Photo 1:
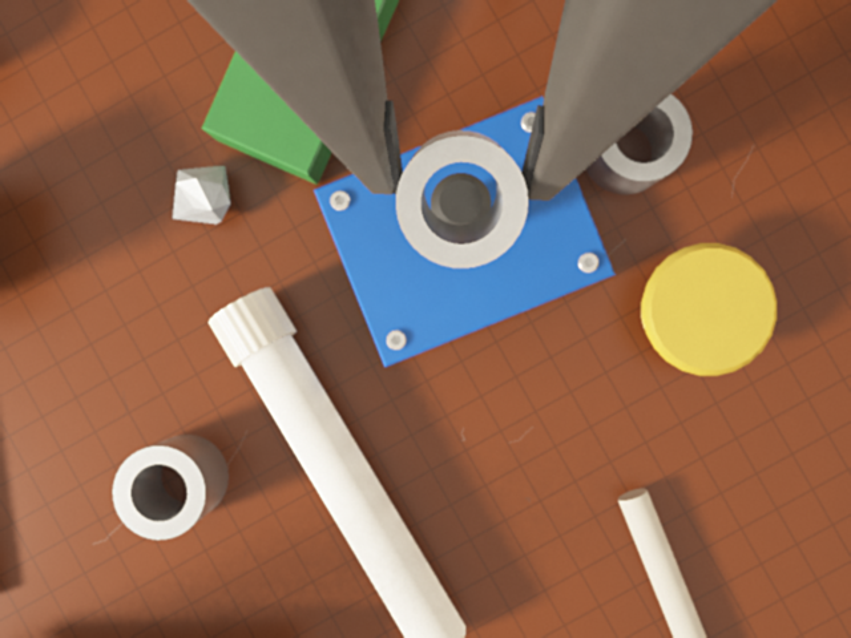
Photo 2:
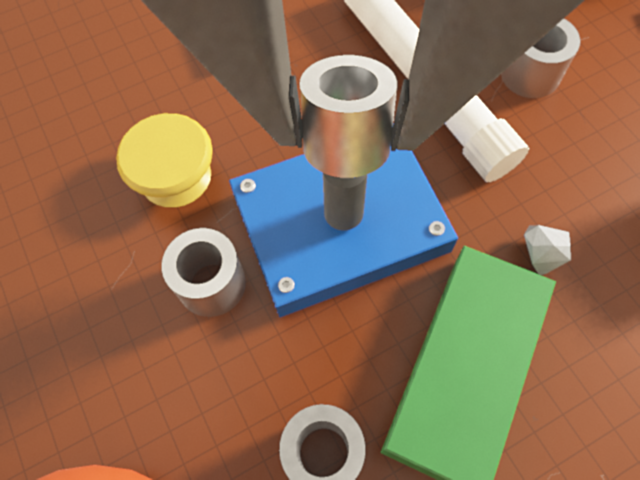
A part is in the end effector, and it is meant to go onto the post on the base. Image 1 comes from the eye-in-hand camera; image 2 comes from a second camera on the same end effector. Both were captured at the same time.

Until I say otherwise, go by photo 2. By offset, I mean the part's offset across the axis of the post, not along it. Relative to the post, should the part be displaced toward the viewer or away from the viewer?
Away from the viewer
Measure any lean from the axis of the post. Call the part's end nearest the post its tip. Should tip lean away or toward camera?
away
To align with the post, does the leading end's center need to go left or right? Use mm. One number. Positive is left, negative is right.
0.3
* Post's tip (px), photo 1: [460, 201]
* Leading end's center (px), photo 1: [460, 189]
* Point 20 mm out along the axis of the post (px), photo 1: [462, 185]
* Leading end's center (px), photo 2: [346, 148]
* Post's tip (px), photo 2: [345, 164]
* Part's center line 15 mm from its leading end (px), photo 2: [347, 103]
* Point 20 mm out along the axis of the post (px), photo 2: [346, 123]
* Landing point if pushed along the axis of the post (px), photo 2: [346, 167]
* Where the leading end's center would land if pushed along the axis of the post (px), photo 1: [459, 197]
